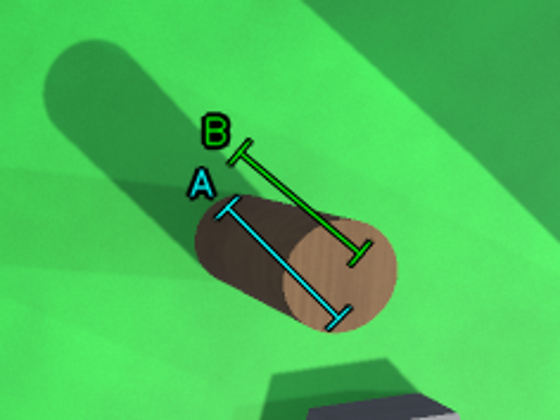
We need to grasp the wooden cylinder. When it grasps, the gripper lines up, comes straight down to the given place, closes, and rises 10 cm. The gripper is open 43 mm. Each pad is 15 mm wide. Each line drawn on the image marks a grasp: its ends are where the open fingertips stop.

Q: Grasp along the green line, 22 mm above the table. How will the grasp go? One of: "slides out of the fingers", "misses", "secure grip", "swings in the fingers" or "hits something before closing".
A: secure grip
